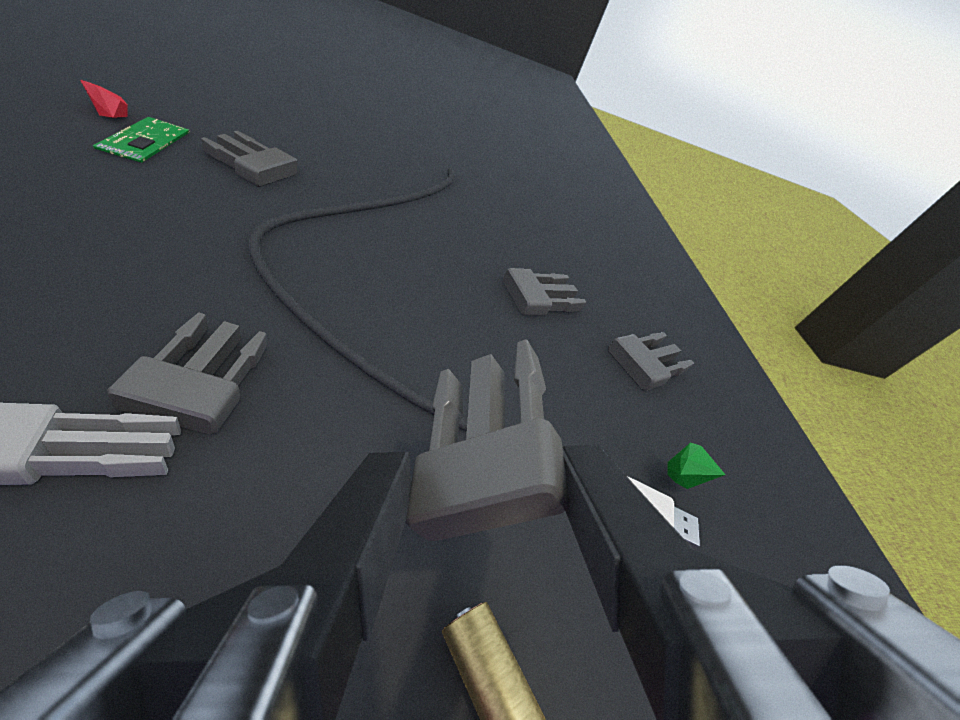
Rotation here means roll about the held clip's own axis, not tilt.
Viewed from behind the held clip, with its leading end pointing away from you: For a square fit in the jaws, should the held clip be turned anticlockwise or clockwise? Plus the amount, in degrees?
27° clockwise
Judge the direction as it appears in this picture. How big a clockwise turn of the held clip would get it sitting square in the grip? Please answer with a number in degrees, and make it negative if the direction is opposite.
27
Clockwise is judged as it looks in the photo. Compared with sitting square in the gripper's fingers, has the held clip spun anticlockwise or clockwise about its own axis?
anticlockwise
